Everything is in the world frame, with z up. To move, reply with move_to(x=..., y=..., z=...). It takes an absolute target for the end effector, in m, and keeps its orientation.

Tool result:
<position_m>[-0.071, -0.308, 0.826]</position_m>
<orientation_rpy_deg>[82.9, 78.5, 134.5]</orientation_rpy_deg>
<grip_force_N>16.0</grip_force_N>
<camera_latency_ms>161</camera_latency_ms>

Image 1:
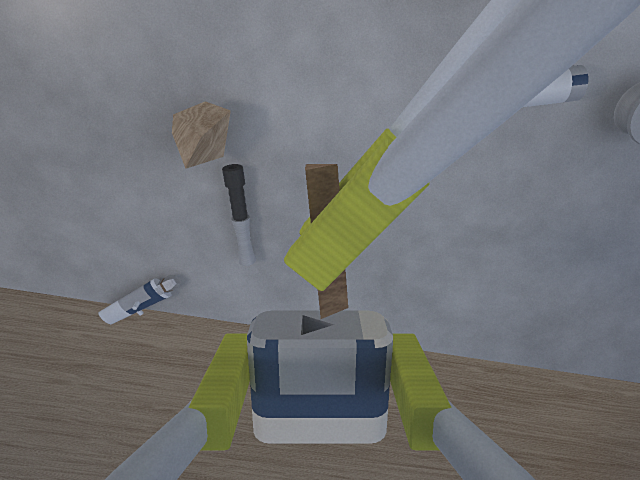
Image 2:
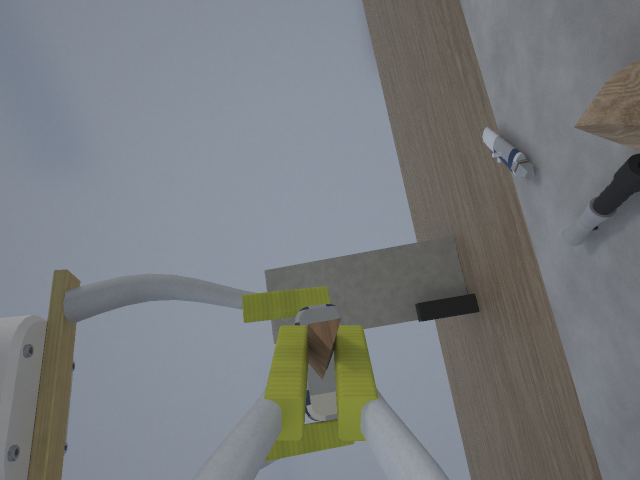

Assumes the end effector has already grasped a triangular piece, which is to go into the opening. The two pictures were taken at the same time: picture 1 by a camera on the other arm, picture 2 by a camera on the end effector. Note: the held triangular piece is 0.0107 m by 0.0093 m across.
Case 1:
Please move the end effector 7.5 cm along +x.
move_to(x=0.004, y=-0.308, z=0.826)
